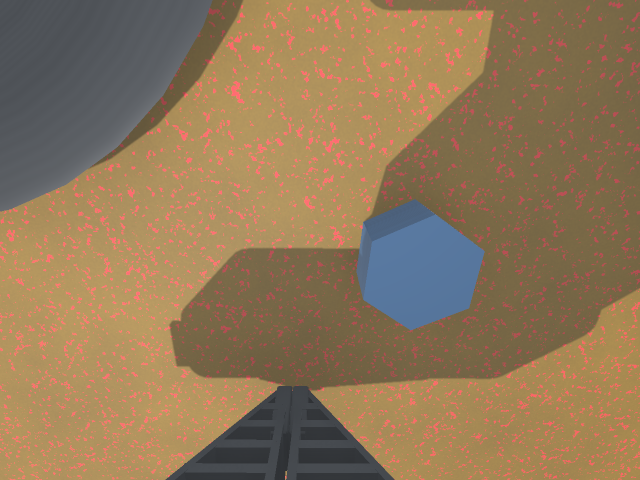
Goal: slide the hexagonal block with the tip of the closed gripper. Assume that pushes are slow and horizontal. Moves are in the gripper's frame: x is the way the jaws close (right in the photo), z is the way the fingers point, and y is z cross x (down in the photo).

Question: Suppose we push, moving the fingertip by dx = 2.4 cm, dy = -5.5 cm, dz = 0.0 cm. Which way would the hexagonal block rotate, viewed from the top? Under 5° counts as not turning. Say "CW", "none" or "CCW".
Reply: CW

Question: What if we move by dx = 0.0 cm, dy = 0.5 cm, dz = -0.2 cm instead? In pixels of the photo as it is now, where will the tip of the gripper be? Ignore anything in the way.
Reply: (294, 417)

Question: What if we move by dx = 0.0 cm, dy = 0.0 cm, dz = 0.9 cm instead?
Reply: (295, 385)
